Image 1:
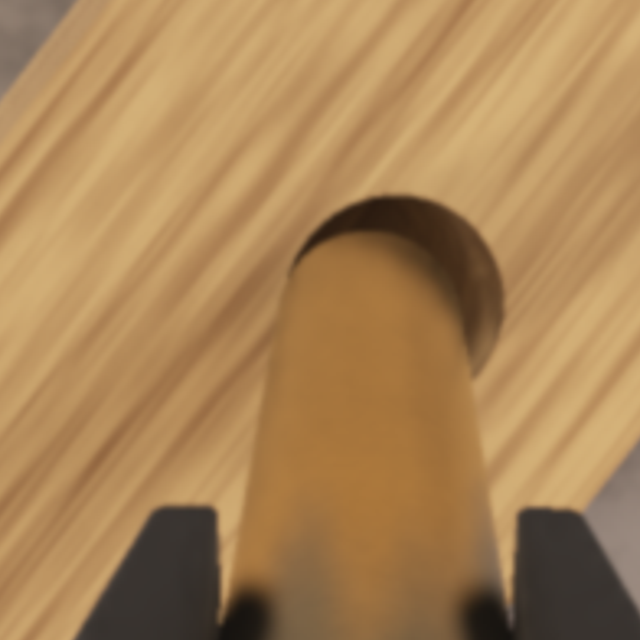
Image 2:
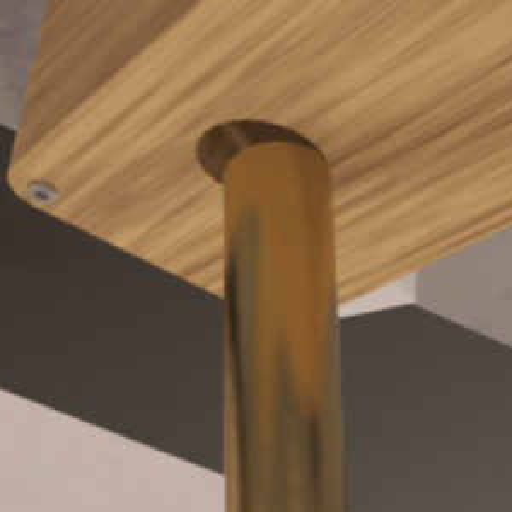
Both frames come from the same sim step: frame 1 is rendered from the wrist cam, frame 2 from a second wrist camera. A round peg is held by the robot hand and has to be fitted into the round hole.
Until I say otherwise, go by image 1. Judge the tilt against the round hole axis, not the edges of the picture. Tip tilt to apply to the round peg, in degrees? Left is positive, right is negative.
+9.2°
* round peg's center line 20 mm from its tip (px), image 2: (281, 309)
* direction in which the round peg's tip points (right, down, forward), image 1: [-0.01, -0.25, 0.97]
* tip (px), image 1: (368, 322)
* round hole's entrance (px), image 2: (262, 161)
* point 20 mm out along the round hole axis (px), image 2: (239, 297)
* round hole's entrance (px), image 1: (394, 306)
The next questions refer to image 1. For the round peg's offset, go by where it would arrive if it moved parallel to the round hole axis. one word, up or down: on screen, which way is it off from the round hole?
down
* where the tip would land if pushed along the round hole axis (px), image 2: (280, 160)
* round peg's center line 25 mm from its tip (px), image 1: (368, 404)
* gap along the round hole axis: 2.8 mm
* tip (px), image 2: (277, 178)
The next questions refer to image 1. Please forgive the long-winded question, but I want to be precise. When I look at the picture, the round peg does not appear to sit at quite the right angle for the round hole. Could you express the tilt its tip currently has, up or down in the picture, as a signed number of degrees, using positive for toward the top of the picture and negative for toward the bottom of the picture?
+5.4°
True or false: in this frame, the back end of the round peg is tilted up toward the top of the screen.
False
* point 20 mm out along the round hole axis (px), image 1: (443, 340)
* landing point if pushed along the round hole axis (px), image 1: (363, 317)
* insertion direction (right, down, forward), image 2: [0.12, -0.95, 0.29]
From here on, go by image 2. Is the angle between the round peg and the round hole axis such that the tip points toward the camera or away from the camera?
away
